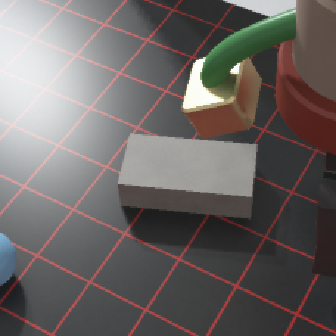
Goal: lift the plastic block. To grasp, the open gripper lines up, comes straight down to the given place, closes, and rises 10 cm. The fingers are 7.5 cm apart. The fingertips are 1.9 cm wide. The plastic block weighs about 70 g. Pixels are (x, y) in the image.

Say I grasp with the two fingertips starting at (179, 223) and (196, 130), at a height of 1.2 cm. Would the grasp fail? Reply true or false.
false
